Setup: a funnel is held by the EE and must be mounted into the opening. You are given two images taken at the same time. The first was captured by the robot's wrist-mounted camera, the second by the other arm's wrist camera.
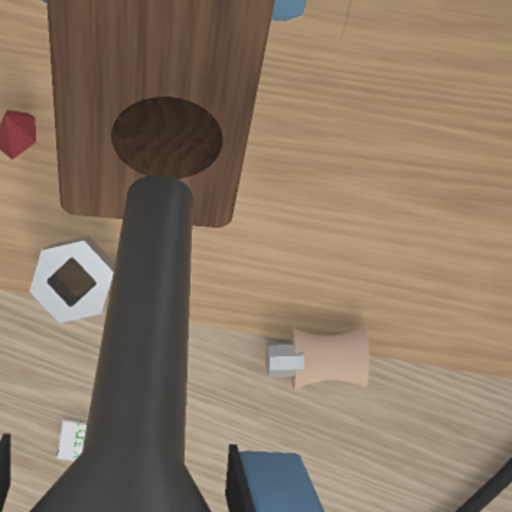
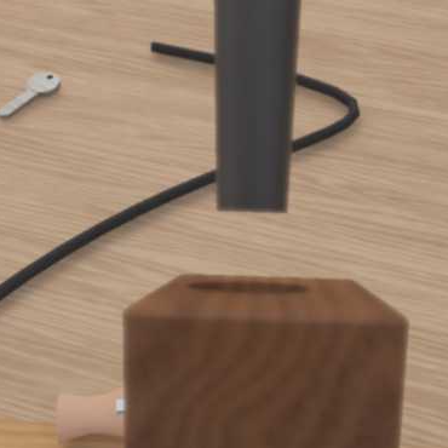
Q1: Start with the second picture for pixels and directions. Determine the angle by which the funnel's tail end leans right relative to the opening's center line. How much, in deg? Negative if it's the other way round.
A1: 0

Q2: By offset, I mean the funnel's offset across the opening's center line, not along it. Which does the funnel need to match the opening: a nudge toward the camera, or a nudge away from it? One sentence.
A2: It needs a nudge toward the camera.

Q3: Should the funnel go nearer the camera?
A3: Yes
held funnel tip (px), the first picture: (159, 198)
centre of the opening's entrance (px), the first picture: (166, 140)
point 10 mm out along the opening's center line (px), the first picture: (161, 186)
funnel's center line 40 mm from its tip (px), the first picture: (135, 437)
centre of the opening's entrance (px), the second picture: (248, 287)
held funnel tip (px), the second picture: (251, 211)
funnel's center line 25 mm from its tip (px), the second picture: (256, 22)
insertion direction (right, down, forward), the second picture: [-0.03, 0.98, 0.20]
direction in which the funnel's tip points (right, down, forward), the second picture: [-0.03, 0.98, 0.20]
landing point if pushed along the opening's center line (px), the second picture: (250, 285)
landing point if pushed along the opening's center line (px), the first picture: (165, 148)

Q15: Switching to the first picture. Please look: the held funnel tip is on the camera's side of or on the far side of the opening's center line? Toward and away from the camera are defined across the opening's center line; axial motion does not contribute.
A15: far side

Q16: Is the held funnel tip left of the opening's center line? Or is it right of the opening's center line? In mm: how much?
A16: left, 0.1 mm

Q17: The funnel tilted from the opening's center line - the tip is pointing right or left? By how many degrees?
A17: 0°
